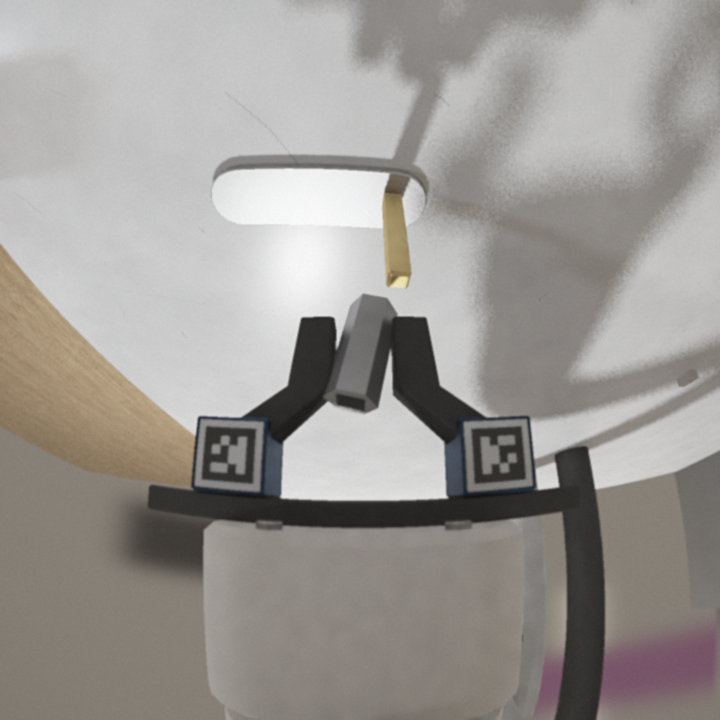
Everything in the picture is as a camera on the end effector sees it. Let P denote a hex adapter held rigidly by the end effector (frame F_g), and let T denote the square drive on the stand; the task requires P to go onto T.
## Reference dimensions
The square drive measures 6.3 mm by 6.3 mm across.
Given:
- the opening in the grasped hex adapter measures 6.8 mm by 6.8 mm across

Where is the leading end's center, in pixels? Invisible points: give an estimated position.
[374, 308]
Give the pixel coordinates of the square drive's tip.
[398, 282]
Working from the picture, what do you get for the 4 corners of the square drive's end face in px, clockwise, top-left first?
[390, 274], [410, 276], [406, 289], [387, 287]
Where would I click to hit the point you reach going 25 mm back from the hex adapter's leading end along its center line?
[353, 391]
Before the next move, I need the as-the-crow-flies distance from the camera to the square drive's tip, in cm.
10.0 cm
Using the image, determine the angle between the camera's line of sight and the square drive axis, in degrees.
48 deg
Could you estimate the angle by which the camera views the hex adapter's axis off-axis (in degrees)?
51 deg
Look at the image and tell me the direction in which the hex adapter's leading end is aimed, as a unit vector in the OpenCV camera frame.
[0.21, -0.83, 0.52]
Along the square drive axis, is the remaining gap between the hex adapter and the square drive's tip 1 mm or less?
no
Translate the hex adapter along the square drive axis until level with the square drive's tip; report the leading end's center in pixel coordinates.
[373, 290]
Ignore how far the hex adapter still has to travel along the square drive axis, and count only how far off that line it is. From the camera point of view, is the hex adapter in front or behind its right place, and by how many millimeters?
Behind, 3 mm
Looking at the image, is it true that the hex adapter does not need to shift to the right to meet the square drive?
No
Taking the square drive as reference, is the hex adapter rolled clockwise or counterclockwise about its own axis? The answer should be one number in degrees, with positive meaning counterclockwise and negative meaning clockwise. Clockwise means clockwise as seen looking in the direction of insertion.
+3
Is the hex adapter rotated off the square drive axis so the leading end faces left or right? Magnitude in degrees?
right, 12 deg
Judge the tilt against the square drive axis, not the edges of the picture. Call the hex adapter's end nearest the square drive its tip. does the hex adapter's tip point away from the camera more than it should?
yes
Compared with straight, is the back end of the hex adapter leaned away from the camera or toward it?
Toward the camera
